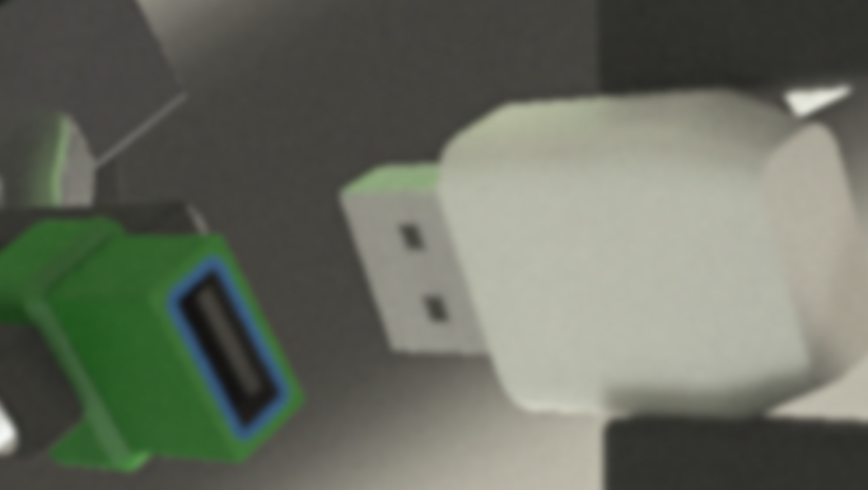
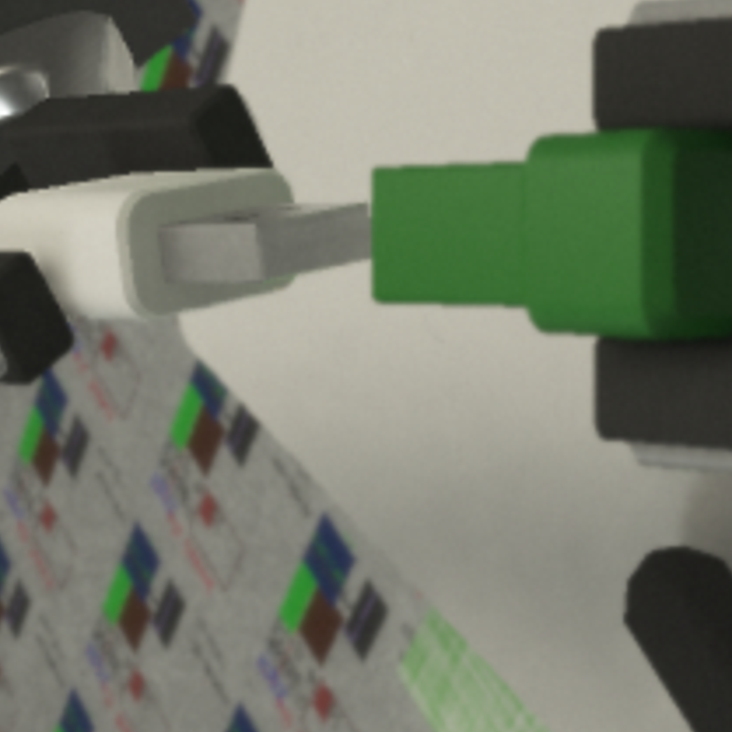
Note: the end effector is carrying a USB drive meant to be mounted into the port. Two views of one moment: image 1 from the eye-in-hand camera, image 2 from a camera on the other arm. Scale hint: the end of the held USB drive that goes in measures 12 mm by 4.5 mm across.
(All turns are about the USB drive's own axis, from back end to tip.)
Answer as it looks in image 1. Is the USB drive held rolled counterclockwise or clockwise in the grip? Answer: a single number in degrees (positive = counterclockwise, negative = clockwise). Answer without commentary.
24.8
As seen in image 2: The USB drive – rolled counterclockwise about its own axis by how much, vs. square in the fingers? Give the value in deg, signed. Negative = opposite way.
-24.8
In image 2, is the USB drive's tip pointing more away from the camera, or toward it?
toward
